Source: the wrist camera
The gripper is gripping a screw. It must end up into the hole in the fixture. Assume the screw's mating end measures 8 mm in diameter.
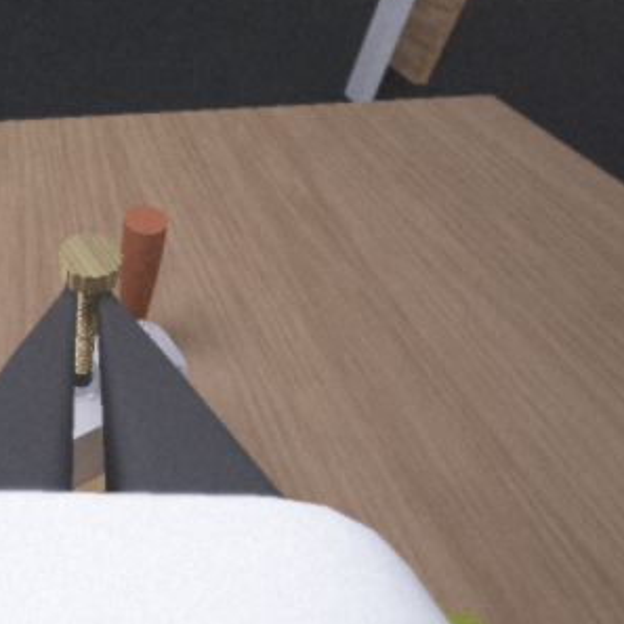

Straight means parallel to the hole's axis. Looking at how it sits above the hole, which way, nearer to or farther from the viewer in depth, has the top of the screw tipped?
Away from the viewer
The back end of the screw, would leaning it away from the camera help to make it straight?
No
